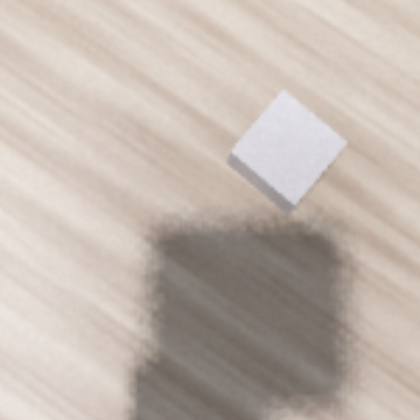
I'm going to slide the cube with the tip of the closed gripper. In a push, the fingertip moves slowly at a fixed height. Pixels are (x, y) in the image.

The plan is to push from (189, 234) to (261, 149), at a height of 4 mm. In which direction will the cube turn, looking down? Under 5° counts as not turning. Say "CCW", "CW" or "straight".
CW
